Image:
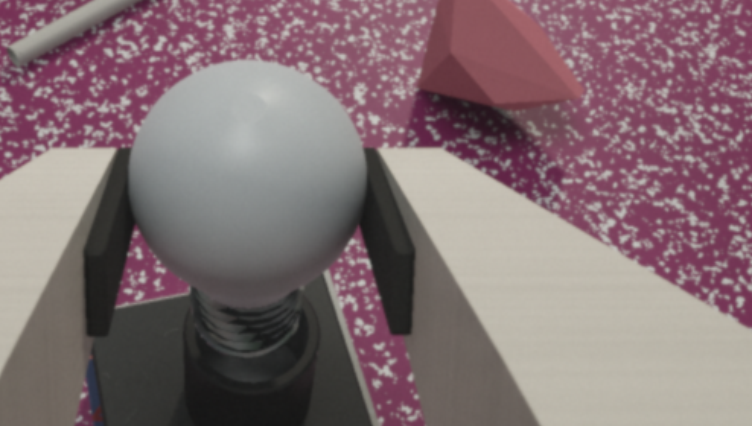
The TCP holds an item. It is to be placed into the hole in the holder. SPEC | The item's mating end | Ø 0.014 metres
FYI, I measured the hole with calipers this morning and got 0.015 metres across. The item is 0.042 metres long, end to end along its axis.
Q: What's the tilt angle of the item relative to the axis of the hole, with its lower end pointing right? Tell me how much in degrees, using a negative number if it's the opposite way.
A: 1
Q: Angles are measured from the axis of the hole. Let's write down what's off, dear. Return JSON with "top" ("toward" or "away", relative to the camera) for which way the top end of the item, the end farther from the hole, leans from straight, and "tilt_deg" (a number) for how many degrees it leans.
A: {"top": "toward", "tilt_deg": 3}
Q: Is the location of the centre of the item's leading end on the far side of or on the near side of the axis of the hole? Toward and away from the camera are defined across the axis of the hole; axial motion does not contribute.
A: Near side
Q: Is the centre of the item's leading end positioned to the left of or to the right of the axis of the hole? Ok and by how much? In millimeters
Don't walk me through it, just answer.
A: Left, 1 mm
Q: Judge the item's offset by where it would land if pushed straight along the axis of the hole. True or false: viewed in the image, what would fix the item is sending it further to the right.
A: True
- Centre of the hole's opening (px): x=251, y=329
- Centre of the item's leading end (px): x=246, y=310
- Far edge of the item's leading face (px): x=248, y=263
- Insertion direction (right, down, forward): [-0.05, 0.63, 0.77]
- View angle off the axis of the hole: 29°
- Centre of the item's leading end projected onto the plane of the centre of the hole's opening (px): x=244, y=335
